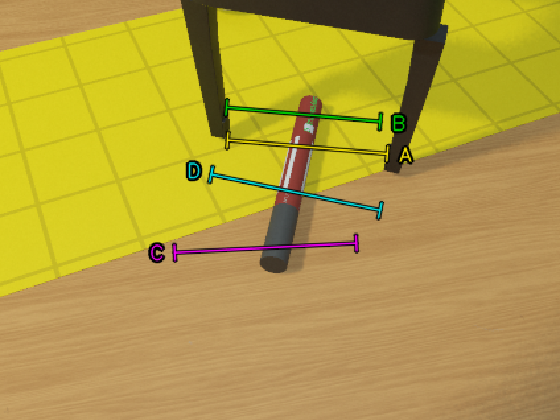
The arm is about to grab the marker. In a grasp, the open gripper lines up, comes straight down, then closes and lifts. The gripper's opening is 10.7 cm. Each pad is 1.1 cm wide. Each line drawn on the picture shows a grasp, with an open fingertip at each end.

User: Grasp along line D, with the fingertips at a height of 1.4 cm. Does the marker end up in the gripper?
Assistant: No.
